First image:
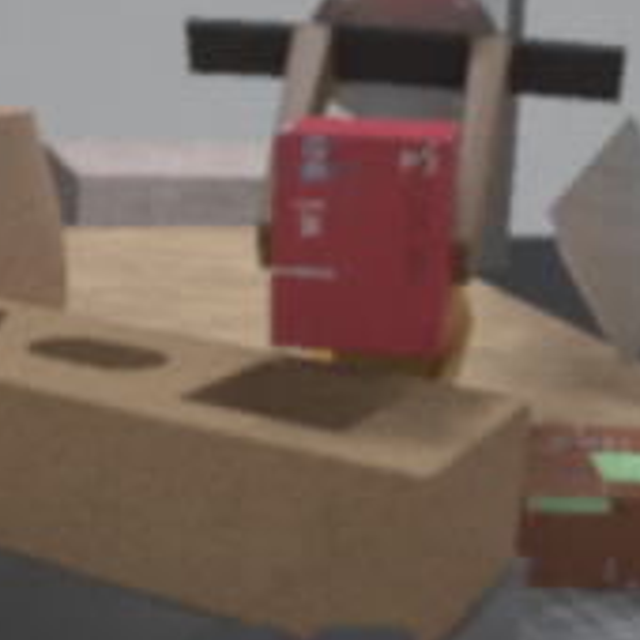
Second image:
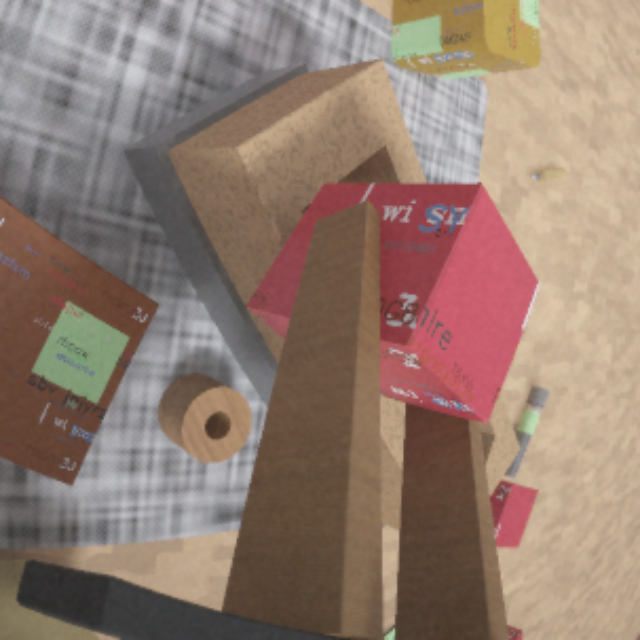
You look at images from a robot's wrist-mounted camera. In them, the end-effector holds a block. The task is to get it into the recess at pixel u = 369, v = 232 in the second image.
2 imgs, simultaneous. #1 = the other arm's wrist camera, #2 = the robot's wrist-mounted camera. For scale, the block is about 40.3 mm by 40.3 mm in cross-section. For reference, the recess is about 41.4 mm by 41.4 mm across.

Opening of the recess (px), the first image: x=298, y=393
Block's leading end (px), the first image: x=363, y=332
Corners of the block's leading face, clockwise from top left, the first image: x=298, y=308, x=445, y=318, x=437, y=358, x=272, y=347
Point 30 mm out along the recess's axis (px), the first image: x=305, y=265
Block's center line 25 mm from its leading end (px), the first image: x=367, y=232
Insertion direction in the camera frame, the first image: [-0.05, 0.97, 0.24]
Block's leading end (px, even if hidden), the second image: x=327, y=285
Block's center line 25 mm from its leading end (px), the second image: x=397, y=297
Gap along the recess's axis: 9.2 mm
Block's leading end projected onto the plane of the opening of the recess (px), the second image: x=305, y=281
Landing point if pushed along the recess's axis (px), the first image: x=361, y=368
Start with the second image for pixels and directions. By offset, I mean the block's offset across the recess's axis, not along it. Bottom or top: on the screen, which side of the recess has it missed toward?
bottom
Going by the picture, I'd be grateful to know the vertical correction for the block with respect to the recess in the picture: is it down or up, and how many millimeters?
Up, 17.5 mm
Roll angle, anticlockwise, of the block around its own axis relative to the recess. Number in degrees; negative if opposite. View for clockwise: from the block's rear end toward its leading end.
19
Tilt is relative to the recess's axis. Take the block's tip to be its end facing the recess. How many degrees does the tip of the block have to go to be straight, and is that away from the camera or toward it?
2°, away from the camera
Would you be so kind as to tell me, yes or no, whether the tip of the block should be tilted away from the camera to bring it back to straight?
Yes
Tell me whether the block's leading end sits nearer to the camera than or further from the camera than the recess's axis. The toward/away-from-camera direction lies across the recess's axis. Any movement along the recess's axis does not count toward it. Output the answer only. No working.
Nearer
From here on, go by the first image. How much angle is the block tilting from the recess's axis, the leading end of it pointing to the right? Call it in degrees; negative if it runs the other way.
1
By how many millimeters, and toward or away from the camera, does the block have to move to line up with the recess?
25.8 mm toward the camera.
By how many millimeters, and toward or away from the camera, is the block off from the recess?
25.8 mm away from the camera.
